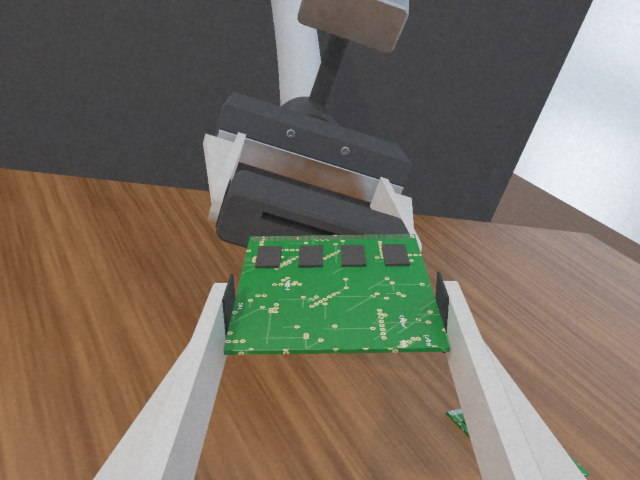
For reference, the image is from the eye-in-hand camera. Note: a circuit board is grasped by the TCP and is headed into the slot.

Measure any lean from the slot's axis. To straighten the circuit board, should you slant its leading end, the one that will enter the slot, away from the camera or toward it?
away
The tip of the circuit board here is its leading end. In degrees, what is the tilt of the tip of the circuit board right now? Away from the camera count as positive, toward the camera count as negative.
-6°
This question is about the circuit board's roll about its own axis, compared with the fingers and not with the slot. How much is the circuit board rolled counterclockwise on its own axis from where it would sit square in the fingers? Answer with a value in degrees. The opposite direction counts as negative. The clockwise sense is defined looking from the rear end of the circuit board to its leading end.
0
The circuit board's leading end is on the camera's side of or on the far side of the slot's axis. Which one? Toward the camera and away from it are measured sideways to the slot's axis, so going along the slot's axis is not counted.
camera's side
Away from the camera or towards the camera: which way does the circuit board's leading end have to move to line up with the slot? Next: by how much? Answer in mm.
away, 9.3 mm
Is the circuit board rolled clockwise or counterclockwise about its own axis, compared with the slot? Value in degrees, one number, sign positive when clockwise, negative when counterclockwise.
-19
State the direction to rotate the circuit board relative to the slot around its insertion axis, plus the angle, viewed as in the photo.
clockwise, 19°
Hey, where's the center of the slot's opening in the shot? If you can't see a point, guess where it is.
(334, 236)
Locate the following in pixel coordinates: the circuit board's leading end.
(332, 237)
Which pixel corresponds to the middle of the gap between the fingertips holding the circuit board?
(335, 298)
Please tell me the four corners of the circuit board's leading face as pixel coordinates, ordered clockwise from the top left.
(252, 236), (412, 233), (411, 237), (252, 240)
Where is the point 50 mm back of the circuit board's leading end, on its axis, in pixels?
(335, 313)
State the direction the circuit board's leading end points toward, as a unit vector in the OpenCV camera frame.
[0.00, -0.44, 0.90]
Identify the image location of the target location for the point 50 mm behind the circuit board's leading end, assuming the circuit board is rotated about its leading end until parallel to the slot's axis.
(341, 296)
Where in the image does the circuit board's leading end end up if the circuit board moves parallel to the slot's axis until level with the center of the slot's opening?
(328, 215)
